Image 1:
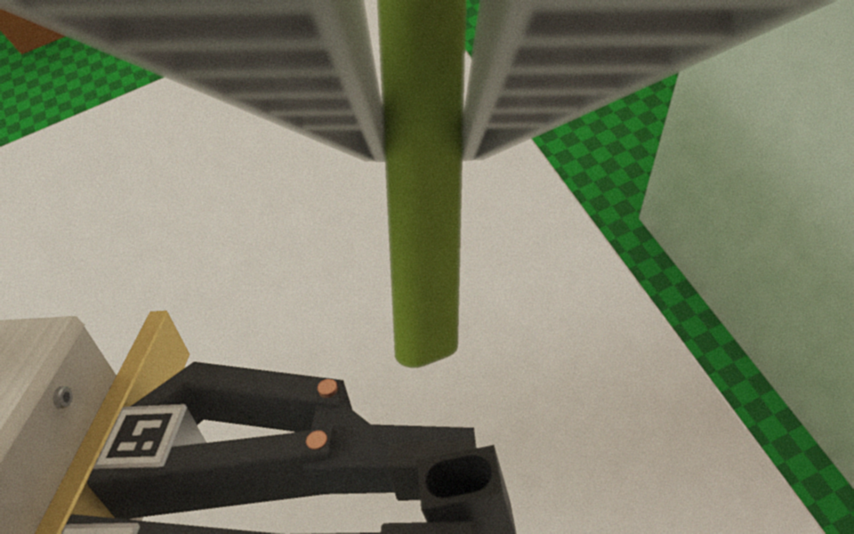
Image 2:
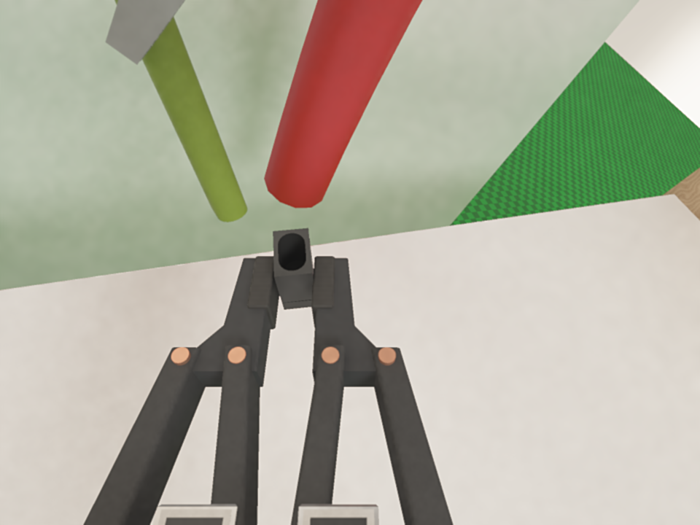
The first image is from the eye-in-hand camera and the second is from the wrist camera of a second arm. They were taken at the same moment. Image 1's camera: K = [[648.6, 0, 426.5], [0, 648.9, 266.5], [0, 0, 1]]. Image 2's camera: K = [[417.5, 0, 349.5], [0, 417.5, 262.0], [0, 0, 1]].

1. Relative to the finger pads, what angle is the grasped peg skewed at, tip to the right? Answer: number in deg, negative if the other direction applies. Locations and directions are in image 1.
0

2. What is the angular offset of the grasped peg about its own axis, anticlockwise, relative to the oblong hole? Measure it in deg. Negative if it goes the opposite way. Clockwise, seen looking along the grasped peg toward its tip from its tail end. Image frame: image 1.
25

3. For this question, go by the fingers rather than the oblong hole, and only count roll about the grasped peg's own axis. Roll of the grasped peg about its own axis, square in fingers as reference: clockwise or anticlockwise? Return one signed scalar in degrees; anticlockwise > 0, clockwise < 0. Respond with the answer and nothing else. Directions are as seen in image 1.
28

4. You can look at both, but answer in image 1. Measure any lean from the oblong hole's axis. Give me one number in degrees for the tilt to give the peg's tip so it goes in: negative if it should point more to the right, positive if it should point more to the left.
-14°

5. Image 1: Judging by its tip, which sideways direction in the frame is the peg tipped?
Left

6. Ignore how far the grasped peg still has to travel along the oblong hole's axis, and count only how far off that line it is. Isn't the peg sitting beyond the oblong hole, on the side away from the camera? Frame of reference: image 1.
Yes

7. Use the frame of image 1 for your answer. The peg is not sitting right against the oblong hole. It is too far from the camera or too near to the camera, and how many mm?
Too far from the camera, by 13 mm.

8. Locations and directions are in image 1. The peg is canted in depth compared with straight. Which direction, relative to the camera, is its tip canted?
Toward the camera

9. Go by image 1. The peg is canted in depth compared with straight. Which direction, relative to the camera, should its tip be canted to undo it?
Away from the camera
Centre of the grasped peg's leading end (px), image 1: (426, 349)
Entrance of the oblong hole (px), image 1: (458, 476)
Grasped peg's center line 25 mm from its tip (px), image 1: (425, 239)
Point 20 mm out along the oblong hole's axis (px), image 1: (436, 417)
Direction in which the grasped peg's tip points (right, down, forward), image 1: [0.01, 0.83, 0.56]
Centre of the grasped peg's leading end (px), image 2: (228, 206)
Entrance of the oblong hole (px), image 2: (291, 251)
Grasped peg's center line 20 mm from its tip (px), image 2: (198, 135)
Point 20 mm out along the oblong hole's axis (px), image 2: (283, 210)
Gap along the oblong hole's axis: 24 mm
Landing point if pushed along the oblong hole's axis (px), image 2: (247, 255)
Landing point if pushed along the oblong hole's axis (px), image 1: (451, 421)

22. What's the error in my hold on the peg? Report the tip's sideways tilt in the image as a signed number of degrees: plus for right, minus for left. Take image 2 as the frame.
3°
